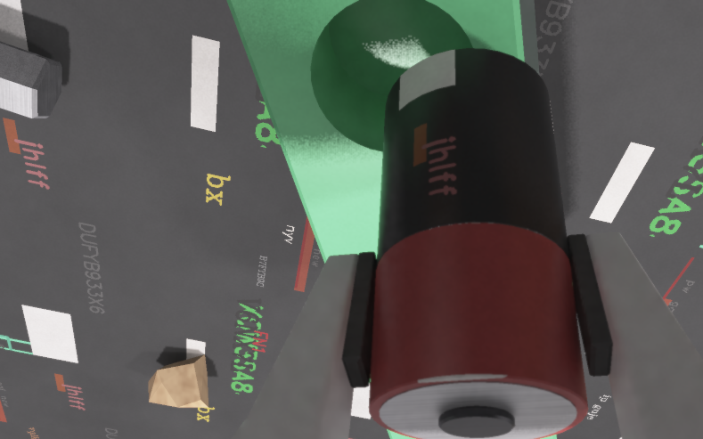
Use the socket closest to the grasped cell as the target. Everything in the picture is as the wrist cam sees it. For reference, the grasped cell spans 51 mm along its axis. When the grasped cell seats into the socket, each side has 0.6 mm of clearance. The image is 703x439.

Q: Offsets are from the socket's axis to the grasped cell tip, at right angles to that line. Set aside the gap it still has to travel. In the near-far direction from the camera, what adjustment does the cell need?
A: Move it nearer the camera.
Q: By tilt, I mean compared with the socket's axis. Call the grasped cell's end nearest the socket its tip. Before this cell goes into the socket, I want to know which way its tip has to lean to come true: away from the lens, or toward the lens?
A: Away from the lens
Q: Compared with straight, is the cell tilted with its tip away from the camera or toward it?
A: It's tilted with its tip toward the camera.
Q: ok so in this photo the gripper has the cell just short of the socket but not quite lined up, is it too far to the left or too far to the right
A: too far to the right
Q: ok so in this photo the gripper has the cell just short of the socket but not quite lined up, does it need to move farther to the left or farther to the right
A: farther to the left
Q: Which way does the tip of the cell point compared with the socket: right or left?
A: Left
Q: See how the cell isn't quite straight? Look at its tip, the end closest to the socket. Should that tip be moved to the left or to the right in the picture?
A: Right
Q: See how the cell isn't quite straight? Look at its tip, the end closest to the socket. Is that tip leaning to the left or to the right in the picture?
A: Left
